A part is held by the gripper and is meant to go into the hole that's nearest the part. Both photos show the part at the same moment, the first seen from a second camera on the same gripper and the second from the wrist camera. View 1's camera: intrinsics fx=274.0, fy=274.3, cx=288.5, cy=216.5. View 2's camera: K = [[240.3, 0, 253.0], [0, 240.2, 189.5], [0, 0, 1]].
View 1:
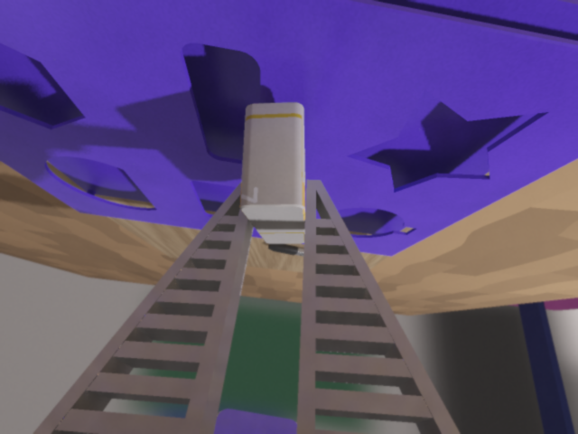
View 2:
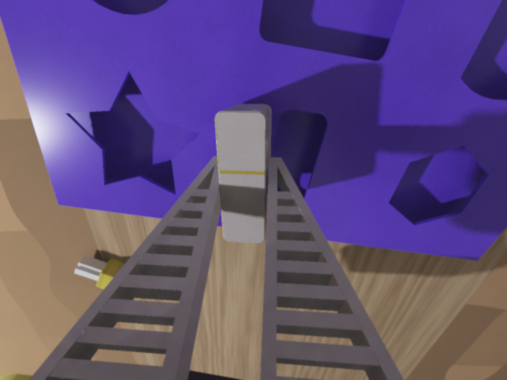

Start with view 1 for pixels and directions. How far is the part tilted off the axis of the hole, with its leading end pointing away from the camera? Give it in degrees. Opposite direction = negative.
-5

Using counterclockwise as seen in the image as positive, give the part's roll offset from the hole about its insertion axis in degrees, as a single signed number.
10

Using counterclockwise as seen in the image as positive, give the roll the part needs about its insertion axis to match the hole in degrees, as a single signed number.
-10

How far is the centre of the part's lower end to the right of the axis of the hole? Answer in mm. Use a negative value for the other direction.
19

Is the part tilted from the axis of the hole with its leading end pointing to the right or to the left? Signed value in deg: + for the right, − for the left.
-7

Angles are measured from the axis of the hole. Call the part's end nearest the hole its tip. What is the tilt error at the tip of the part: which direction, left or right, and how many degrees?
Left, 7°

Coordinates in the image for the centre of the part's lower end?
[281, 148]

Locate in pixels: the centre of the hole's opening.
[228, 119]

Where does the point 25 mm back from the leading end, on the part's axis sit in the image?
[280, 221]

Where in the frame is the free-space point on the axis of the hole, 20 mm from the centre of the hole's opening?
[215, 172]

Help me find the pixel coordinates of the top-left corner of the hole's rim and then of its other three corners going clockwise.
[175, 39], [261, 54], [259, 166], [208, 158]

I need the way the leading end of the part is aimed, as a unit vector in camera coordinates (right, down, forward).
[0.01, -0.96, 0.28]

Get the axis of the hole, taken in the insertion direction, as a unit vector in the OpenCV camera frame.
[0.11, -0.92, 0.38]

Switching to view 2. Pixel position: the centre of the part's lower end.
[252, 160]

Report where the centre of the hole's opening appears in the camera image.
[291, 167]

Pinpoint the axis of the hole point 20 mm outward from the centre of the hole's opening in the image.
[298, 189]

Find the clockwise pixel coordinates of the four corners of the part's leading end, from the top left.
[233, 105], [270, 105], [268, 207], [237, 205]

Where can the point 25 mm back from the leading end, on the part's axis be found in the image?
[243, 181]

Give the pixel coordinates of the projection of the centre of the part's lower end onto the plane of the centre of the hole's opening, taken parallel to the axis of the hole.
[253, 155]

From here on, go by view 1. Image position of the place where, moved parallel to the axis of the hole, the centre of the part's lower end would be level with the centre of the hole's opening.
[283, 135]

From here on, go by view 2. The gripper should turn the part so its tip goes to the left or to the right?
So the tip goes to the left.

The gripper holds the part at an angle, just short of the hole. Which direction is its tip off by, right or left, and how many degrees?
Right, 5 degrees

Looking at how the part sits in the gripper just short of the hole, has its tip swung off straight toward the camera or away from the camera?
Its tip has swung 7° away from the camera.

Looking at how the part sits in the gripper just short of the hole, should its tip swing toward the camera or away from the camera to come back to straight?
Its tip should swing 7° toward the camera.
